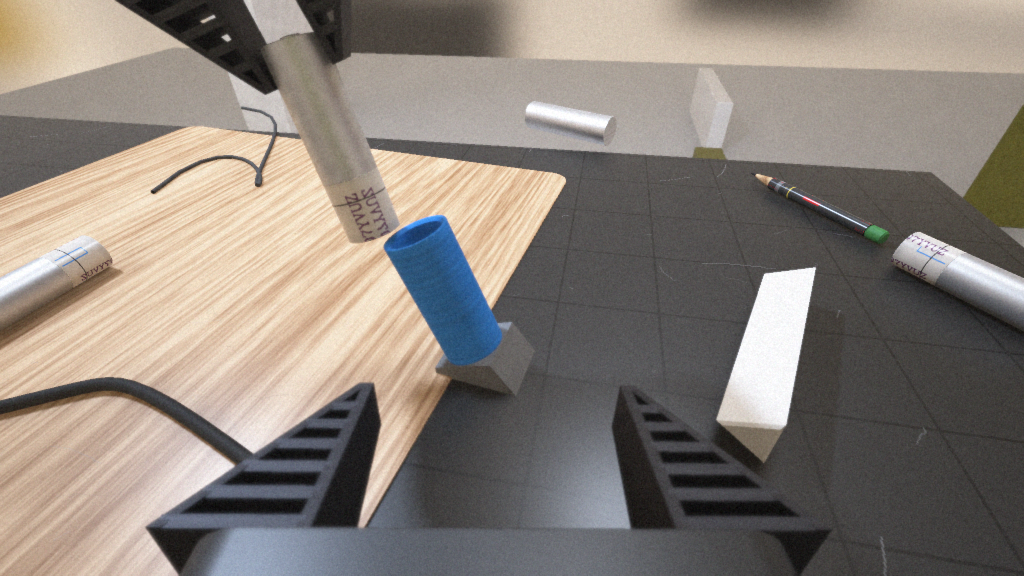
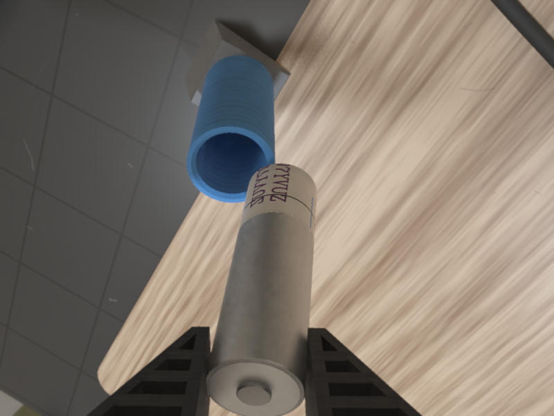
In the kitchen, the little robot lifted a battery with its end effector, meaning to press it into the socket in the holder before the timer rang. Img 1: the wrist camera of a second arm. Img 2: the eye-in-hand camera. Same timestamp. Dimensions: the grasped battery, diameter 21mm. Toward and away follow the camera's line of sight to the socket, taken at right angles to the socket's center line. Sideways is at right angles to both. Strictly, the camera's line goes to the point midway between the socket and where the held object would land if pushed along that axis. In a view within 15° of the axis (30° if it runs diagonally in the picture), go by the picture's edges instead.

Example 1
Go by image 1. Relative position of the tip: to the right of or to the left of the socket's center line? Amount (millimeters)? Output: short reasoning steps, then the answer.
Tip at (375, 232), socket at (414, 232)
Gap along the axis ≈ 4.2 mm
Pushed straight in, it lands at (380, 241)
Its miss has a component of 34.8 px to the left
Scale that way ≈ 2.56 px/mm
Offset = 34.8 / 2.56 = 13.6 mm
So: Left, 13.6 mm
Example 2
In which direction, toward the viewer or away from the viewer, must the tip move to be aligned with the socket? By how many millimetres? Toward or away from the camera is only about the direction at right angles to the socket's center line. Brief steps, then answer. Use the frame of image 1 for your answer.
Image 1: tip at (375, 232), socket at (414, 232)
Image 2: tip at (282, 191), socket at (231, 166)
Let g be the gap along the axis, d the offset away from image 1's camera, and s the offset to the right in image 1
s ≈ -13.6 mm
In image 1 it looks 6.8 mm out along the axis: 0.96 g + 0.3 d + 0.01 s = 6.8
In image 2 it looks 5.9 mm out along the axis: 0.52 g + 0.8 d + 0.32 s = 5.9
Solving: g = 4.0 mm, d = 10.2 mm
So: Toward, 10.2 mm
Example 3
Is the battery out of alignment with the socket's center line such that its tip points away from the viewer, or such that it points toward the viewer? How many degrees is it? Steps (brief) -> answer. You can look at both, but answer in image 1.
If it were straight, the battery would be seen about 75° from end-on
It's seen about 76° from end-on
Its tail end leans 76 - 75 = 1° away from the viewer, so its tip points toward the viewer
So: Toward, 1°
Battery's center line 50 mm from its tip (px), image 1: (318, 102)
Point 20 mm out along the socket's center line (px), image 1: (390, 185)
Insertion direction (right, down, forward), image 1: [0.36, 0.80, 0.48]
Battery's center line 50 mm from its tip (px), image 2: (264, 317)
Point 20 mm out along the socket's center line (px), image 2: (227, 203)
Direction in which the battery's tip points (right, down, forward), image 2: [0.09, -0.61, 0.78]
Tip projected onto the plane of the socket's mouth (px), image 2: (282, 184)
